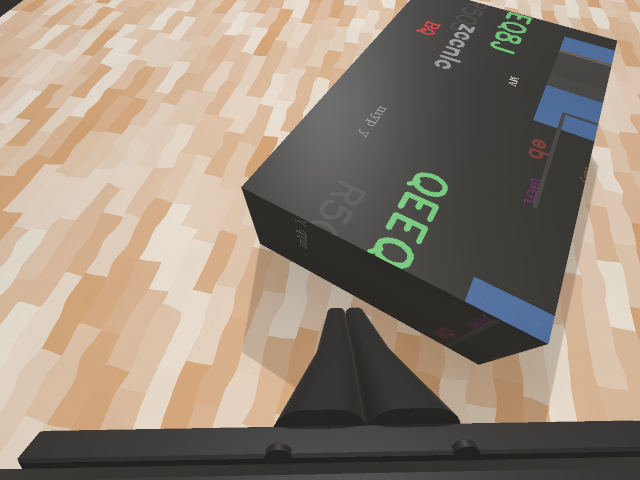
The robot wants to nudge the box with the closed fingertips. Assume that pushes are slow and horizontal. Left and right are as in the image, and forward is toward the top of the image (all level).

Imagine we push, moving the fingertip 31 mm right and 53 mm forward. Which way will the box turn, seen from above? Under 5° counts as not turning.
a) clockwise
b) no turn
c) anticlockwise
b

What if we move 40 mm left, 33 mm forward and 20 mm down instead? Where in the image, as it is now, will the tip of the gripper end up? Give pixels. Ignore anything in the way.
(249, 255)

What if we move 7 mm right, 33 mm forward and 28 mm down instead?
(352, 264)
